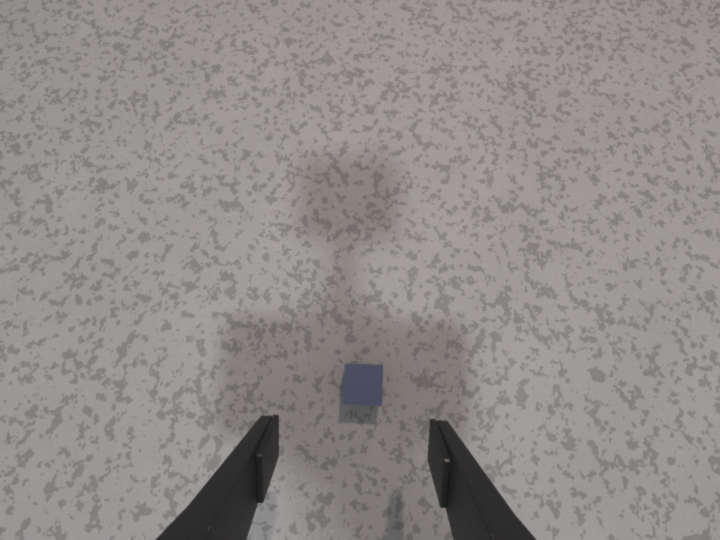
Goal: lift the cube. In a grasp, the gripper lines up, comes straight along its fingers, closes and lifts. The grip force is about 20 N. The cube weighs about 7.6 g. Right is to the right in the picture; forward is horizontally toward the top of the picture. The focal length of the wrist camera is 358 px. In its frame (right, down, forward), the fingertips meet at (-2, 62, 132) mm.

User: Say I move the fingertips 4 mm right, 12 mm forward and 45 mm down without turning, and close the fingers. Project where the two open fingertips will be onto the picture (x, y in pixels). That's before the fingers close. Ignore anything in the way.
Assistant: (306, 395) and (417, 398)

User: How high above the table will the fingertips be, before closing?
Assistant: 28 mm

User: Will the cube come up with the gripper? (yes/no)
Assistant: no

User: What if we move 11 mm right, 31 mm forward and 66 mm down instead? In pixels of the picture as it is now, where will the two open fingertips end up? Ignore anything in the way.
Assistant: (325, 357) and (421, 359)

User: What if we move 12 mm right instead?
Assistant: (311, 435) and (459, 439)

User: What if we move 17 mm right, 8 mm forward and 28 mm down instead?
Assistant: (330, 405) and (452, 408)

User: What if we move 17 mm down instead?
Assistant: (287, 428) and (420, 432)

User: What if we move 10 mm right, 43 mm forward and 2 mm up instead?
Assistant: (309, 317) and (448, 321)

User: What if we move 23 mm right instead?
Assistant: (342, 435) and (491, 439)

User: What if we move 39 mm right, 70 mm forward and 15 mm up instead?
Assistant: (384, 244) and (526, 248)

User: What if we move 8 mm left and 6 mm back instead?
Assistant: (256, 452) and (407, 456)
